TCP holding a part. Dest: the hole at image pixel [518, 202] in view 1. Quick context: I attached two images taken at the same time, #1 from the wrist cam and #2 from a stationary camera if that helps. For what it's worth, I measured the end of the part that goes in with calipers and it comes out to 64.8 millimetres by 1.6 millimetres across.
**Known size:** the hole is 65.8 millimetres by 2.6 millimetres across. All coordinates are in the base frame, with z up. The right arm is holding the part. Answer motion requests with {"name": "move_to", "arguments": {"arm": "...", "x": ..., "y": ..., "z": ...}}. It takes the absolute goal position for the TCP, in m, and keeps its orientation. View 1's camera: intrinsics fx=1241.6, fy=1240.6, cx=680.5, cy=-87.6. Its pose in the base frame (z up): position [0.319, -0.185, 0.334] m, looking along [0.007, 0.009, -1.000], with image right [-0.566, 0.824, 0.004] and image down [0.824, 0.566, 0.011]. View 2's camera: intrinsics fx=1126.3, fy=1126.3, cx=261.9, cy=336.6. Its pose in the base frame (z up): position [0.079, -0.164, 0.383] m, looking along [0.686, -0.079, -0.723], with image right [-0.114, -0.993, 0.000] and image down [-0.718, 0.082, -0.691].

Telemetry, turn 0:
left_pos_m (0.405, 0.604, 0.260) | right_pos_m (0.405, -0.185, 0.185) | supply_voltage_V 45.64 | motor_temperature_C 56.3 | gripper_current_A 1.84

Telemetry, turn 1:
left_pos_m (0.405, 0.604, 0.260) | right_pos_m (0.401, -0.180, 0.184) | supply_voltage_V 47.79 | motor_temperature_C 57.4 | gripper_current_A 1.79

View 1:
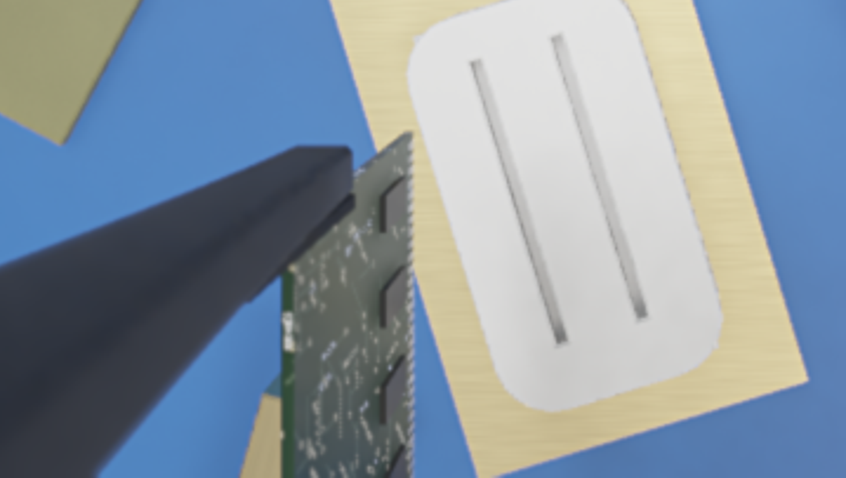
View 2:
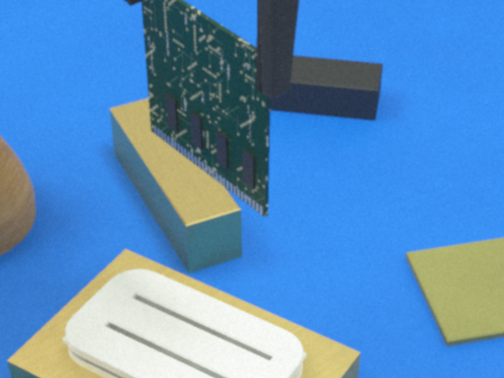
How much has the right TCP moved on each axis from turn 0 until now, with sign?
(-0.004, 0.005, -0.001)
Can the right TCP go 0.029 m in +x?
{"name": "move_to", "arguments": {"arm": "right", "x": 0.430, "y": -0.180, "z": 0.184}}
